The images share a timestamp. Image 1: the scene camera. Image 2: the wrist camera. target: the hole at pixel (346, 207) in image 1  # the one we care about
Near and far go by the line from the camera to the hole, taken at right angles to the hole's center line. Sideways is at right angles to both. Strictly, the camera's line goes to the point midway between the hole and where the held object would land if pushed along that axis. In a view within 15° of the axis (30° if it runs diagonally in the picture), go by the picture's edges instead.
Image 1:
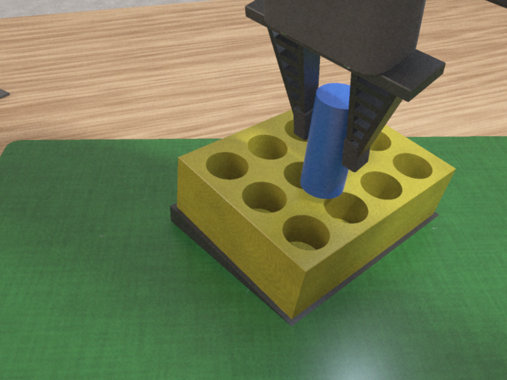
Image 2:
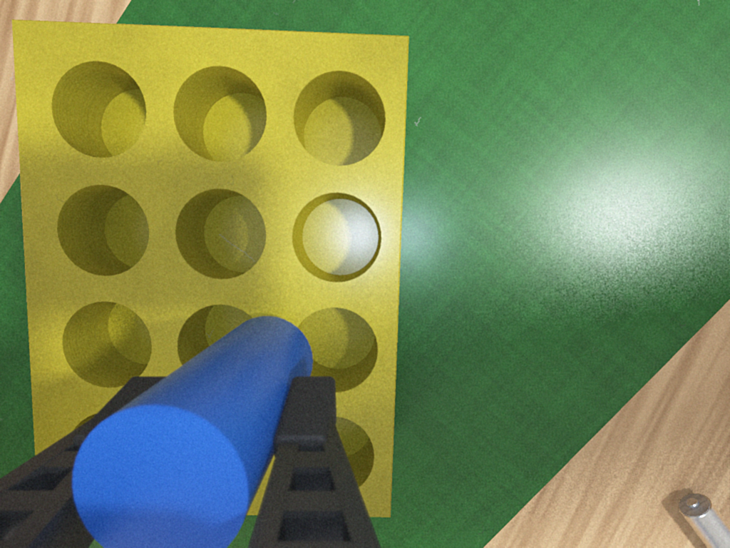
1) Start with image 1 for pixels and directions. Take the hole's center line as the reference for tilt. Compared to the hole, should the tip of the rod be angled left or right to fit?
Left.
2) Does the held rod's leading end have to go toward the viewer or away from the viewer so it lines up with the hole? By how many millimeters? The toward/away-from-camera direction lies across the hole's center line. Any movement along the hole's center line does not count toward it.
Toward, 7.2 mm
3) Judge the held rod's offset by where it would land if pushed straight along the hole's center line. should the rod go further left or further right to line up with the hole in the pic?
further right
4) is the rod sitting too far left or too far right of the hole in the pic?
too far left
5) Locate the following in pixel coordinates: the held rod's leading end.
(322,184)
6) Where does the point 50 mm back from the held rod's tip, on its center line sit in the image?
(339,104)
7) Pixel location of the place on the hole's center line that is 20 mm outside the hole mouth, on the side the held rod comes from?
(355,179)
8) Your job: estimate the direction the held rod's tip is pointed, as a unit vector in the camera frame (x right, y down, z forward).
[-0.08, 0.75, 0.65]
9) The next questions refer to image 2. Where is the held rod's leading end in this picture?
(268,359)
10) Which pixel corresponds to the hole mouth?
(334,350)
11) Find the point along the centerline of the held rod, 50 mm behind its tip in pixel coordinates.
(178,468)
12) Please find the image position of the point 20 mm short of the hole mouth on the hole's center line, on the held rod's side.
(329,374)
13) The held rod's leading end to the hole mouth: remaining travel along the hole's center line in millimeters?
4.5 mm
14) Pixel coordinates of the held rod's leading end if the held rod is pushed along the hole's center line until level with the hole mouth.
(271,355)
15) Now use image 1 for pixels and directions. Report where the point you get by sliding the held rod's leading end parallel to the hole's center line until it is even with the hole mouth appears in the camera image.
(320,190)
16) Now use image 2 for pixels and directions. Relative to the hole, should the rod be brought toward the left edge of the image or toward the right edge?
It should be brought toward the right edge.
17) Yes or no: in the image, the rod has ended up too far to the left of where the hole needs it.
Yes
